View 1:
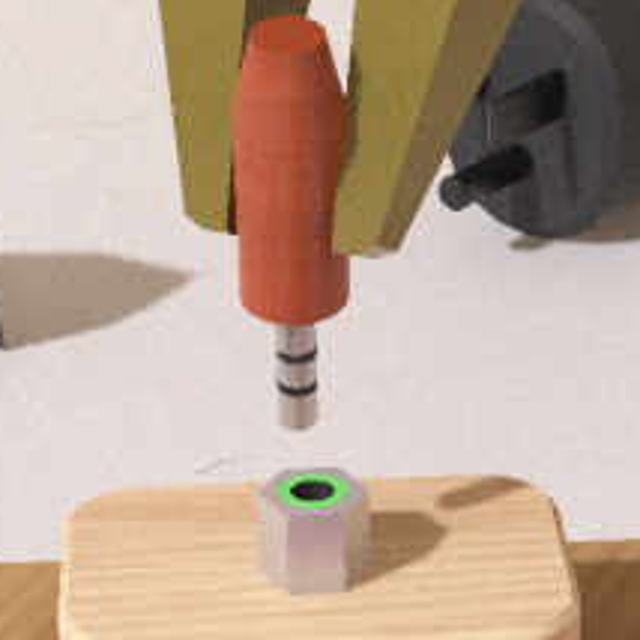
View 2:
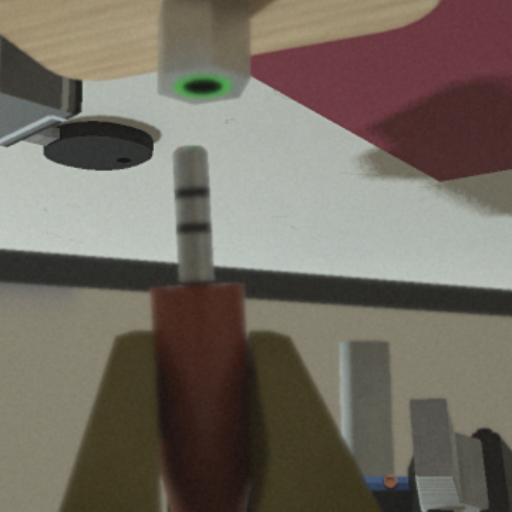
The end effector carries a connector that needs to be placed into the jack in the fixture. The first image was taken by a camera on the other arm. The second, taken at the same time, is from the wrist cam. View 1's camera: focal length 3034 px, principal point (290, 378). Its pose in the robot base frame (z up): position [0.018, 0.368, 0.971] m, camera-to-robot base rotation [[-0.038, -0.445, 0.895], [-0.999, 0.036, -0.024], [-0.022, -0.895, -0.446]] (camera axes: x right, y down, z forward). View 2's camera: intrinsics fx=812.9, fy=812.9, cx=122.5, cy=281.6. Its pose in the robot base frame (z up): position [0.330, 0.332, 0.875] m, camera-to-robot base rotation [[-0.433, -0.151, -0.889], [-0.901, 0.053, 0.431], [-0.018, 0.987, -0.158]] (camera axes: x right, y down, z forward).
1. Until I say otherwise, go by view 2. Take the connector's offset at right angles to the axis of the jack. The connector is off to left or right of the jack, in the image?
Left

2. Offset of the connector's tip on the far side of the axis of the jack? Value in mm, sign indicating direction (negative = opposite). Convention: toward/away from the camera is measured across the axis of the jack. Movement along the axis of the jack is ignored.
0

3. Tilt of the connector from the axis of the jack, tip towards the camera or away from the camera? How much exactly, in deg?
10° towards

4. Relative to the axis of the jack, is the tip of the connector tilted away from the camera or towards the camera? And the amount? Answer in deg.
10° towards

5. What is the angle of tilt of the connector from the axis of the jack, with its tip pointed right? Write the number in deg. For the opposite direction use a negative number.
-3

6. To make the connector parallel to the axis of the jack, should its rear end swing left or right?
left

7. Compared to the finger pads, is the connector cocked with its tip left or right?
left
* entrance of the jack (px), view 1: (312, 491)
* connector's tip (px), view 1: (298, 422)
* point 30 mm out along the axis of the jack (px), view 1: (306, 181)
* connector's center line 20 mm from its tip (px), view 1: (293, 235)
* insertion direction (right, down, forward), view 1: [0.02, 0.89, 0.45]
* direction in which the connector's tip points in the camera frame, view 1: [0.02, 0.80, 0.60]
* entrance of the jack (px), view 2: (202, 86)
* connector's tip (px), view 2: (189, 147)
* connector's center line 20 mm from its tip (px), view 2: (199, 345)
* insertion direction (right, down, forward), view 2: [0.02, -0.99, 0.16]
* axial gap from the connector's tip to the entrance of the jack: 7 mm
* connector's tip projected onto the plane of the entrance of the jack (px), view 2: (190, 85)
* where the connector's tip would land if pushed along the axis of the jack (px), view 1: (300, 488)
